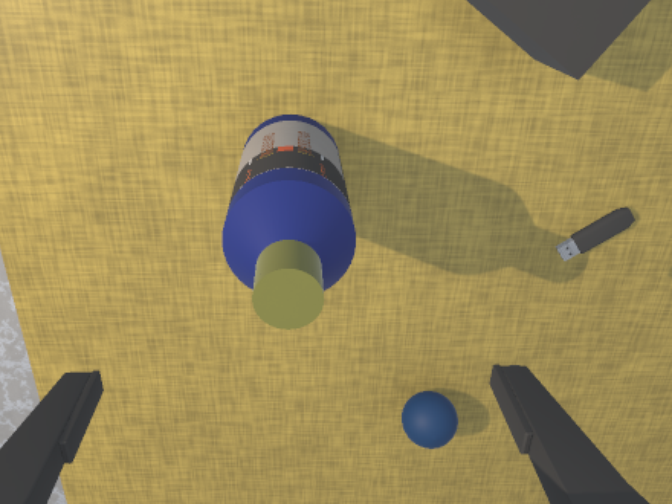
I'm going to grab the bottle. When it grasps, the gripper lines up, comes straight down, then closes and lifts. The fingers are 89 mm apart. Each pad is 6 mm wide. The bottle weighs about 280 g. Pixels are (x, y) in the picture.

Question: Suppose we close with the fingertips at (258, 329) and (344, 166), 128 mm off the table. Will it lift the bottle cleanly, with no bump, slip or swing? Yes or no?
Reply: Yes
